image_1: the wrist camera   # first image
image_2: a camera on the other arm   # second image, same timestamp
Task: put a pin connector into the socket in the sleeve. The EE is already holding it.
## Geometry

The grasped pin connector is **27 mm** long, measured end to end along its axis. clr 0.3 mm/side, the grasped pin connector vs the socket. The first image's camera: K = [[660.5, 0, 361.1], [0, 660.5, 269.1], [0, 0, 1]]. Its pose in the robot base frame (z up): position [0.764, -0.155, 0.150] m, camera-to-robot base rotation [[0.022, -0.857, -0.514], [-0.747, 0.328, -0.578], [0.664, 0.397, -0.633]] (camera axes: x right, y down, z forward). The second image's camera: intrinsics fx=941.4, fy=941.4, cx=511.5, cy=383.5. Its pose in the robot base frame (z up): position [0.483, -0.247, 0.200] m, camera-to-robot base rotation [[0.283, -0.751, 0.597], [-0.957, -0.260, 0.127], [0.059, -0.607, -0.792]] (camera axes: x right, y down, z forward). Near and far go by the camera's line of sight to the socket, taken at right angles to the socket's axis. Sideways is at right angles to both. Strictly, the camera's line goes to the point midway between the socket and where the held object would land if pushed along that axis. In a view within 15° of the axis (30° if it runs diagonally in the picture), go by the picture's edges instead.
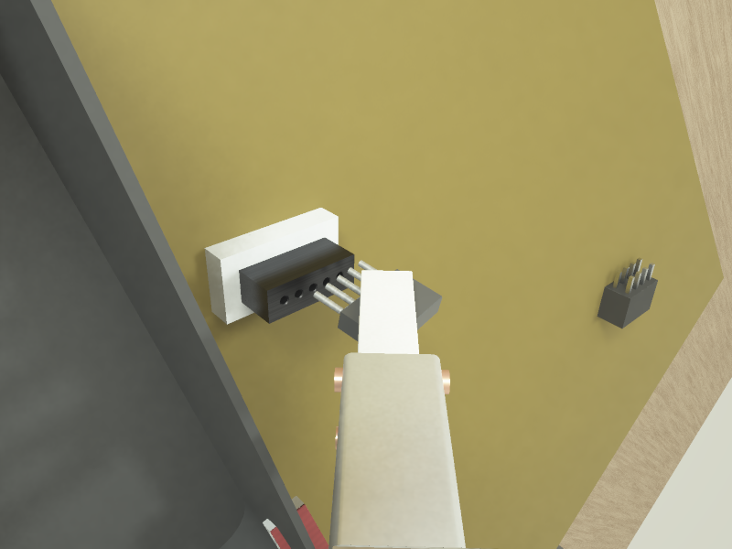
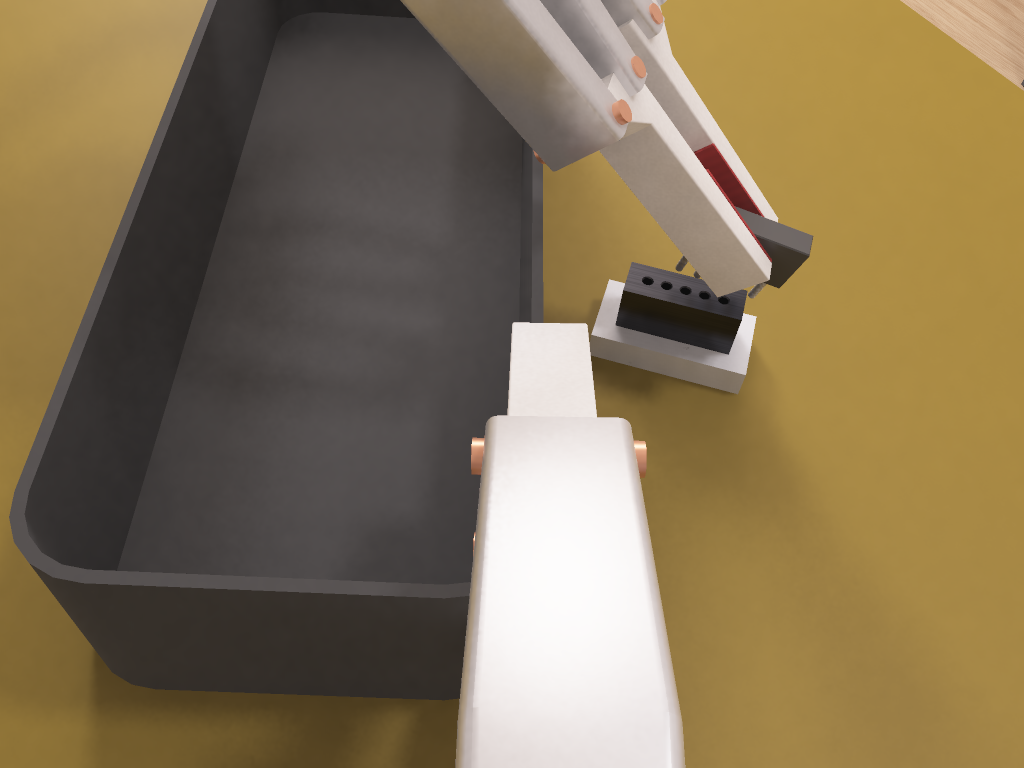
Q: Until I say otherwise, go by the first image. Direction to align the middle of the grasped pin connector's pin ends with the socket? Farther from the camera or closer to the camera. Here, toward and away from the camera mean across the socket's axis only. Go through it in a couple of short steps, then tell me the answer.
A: The first image: leading end at x=338, y=278, socket at x=313, y=288
The second image: leading end at x=715, y=281, socket at x=685, y=290
Let g be the gap along the axis, d the offset away from the first image's camera, and s the offset downward in the first image
s ≈ -6.4 mm
In the first image it looks 4.5 mm out along the axis: 0.74 g + 0.67 d + 0.02 s = 4.5
In the second image it looks 4.2 mm out along the axis: 0.71 g - 0.48 d - 0.51 s = 4.2
Solving: g = 3.4 mm, d = 3.1 mm
Answer: closer

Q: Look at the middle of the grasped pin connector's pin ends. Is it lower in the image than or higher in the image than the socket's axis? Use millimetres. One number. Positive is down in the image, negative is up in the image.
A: -6.4

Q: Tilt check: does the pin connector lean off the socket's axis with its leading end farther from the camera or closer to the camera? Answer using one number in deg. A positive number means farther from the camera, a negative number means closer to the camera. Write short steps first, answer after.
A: If it were straight, the pin connector would be seen about 49° from end-on
It's seen about 66° from end-on
Its rear end leans 66 - 49 = 17° farther from the camera, so its leading end points closer to the camera
Answer: -17

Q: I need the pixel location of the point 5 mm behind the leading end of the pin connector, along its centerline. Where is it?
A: x=352, y=286

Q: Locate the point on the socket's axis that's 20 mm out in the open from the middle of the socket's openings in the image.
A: x=359, y=318

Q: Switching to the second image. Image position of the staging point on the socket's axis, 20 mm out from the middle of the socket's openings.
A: x=702, y=234

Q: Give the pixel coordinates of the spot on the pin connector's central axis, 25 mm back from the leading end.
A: x=756, y=230

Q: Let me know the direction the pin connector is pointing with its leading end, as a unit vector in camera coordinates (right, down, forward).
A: [-0.19, 0.38, 0.90]

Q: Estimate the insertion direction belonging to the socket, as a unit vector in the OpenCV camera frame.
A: [-0.06, 0.61, 0.79]

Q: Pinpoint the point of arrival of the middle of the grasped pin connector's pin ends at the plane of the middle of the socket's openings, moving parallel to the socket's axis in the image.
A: x=712, y=290

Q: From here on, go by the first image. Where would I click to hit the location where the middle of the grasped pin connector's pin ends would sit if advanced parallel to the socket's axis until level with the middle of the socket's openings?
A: x=331, y=273

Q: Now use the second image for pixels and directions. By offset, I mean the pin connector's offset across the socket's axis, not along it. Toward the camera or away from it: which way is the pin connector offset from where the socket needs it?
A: Away

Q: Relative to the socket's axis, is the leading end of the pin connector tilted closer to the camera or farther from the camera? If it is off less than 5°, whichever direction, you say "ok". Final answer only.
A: farther

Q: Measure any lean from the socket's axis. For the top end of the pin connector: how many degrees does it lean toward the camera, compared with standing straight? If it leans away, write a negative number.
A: +11°
